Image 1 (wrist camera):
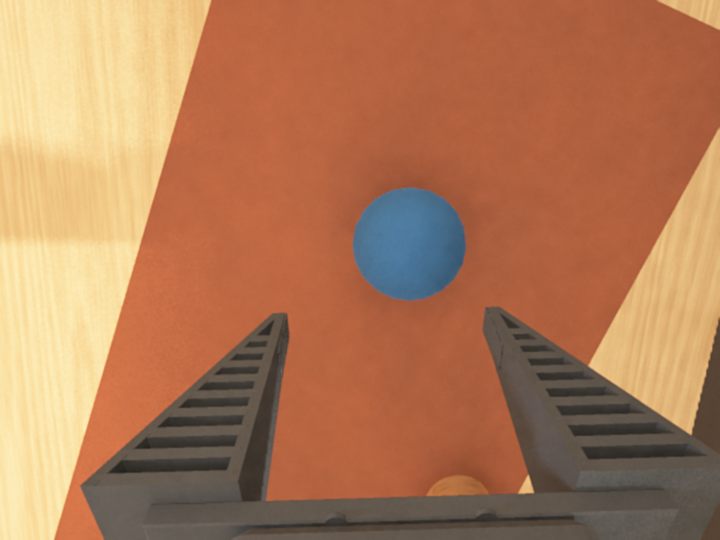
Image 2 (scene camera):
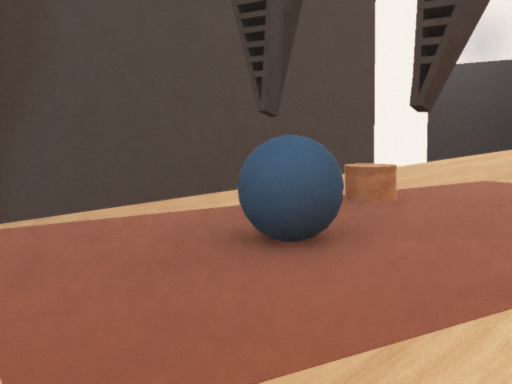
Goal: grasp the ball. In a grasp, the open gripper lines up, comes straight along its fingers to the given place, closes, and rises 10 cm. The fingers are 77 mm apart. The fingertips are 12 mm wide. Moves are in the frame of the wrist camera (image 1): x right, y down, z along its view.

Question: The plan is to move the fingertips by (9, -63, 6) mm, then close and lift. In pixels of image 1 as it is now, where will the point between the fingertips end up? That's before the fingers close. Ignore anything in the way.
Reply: (408, 165)

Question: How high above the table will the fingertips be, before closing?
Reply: 40 mm

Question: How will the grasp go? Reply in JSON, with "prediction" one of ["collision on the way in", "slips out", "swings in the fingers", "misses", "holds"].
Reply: {"prediction": "misses"}
